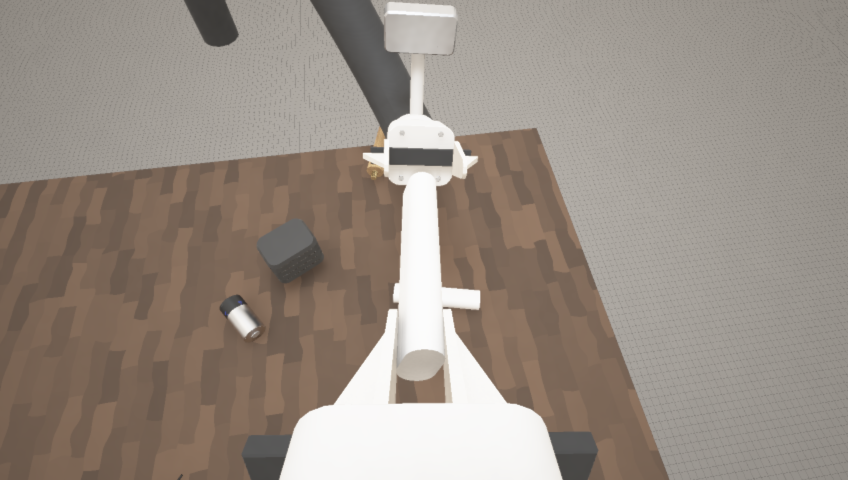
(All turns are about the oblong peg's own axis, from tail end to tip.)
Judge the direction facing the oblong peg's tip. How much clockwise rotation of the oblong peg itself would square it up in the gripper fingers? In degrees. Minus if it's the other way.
+19
